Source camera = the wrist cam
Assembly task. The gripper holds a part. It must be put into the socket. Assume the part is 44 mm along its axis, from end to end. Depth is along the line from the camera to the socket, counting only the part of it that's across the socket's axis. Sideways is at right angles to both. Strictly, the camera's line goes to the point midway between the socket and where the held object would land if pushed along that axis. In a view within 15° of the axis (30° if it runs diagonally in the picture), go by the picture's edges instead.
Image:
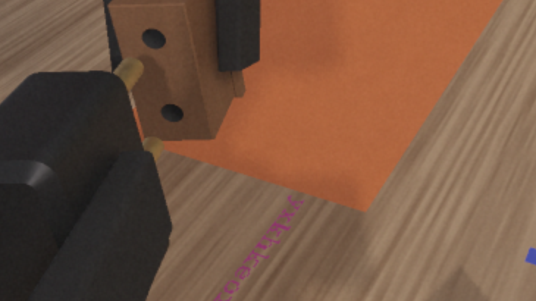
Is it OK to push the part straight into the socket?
Yes. It's lined up and straight, so push it straight in.
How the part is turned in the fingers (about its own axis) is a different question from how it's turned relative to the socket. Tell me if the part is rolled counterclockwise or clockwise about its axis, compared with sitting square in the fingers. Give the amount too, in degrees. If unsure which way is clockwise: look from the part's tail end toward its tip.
0.0°
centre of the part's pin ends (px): [144, 105]
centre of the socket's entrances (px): [163, 77]
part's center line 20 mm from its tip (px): [100, 172]
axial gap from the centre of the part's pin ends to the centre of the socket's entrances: 10.7 mm
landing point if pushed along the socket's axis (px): [163, 77]
